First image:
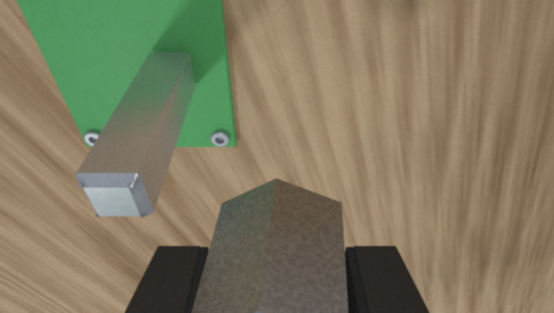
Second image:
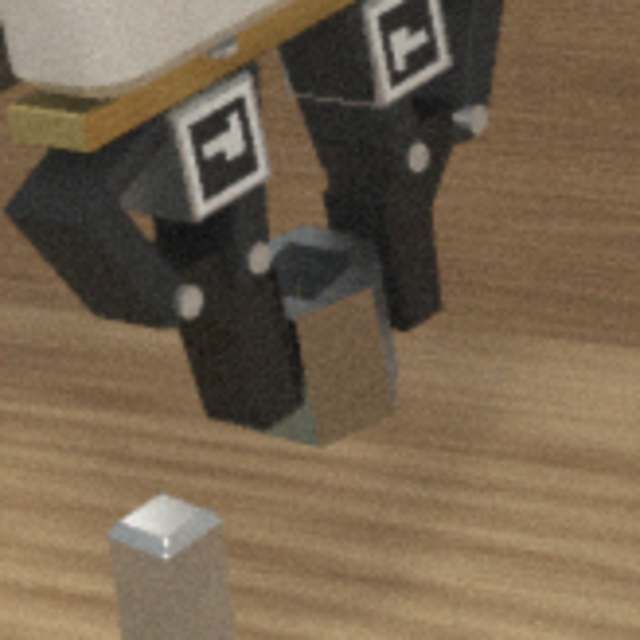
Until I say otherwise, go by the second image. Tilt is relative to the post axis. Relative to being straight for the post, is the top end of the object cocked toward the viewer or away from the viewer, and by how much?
Toward the viewer, 4°

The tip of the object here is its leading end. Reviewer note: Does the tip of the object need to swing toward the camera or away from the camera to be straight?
The tip needs to swing 4° toward the camera.

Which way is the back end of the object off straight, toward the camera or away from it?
Toward the camera, by 4°.

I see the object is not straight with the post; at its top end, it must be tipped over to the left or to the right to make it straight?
It must be tipped to the right.

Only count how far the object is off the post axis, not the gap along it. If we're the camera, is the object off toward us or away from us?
away from us

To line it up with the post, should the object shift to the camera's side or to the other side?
the camera's side

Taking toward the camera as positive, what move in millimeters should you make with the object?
22.4 mm

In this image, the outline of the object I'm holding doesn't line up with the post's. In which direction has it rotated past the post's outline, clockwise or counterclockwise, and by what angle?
Counterclockwise, 7°.

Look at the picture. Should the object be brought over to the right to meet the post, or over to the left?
left

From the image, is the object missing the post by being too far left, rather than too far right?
No
